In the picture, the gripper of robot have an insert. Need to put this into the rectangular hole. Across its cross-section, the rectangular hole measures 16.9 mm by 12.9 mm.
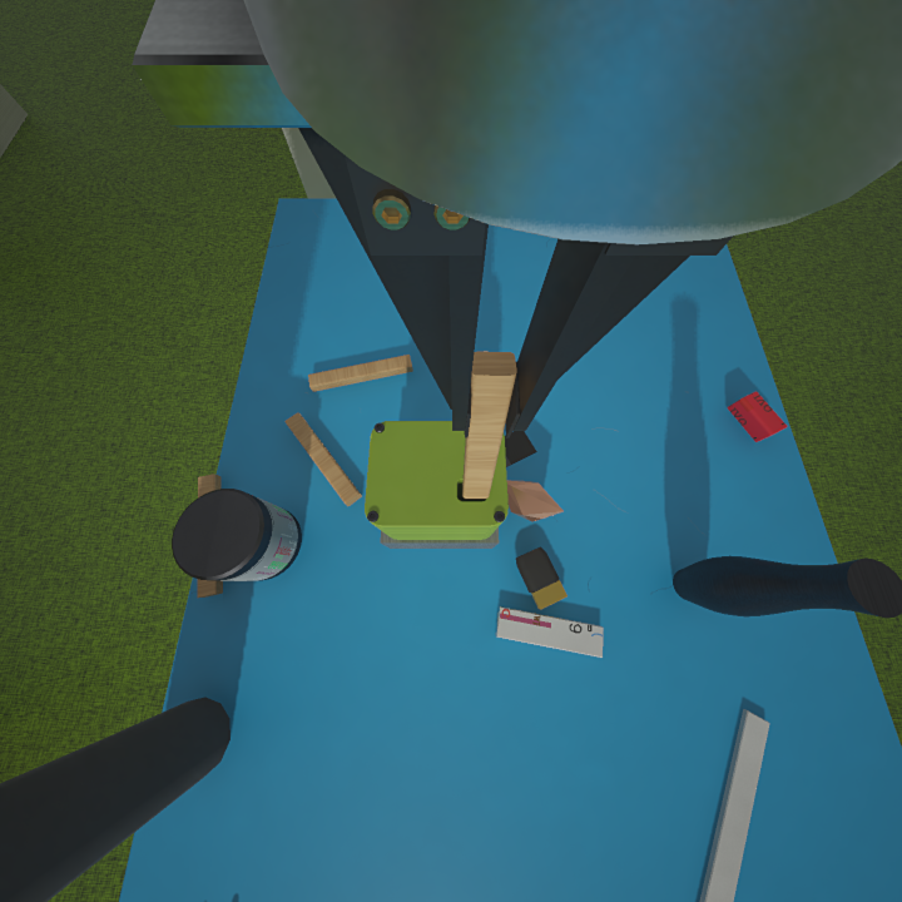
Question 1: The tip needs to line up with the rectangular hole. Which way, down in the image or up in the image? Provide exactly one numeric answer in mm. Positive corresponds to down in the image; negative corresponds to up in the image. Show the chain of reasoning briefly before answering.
Tip at (475, 489), rectangular hole at (472, 490)
Gap along the axis ≈ 1.2 mm
Pushed straight in, it lands at (475, 490)
Its miss has a component of 0.0 px up in the image
Scale that way ≈ 1.72 px/mm
Offset = 0.0 / 1.72 = 0.0 mm
So: 0.0
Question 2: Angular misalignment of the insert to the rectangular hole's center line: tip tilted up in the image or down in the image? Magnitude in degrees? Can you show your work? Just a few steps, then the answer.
Tip at (475, 489)
50 mm back along its center line: (482, 442)
If it were straight, that would be at (483, 462)
The difference has a component of 20.9 px up in the image
At about 2.13 px/mm, that's 20.9 / 2.13 = 9.8 mm
Its top leans asin(9.8 / 50) = 11° that way, so its tip points down in the image
So: down, 11°
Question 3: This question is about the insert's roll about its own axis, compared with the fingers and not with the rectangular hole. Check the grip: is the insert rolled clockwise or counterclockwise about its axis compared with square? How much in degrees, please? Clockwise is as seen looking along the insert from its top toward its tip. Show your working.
Across its tip, its midline runs from (462, 489) to (488, 489)
Square in the fingers, that would run from (462, 489) to (488, 489)
So it's rolled about 0°
So: 0°
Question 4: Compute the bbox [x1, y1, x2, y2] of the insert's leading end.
[462, 481, 489, 498]
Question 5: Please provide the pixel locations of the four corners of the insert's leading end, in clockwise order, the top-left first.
(462, 481), (488, 481), (489, 498), (462, 498)
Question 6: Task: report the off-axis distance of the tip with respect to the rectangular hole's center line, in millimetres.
2.0 mm
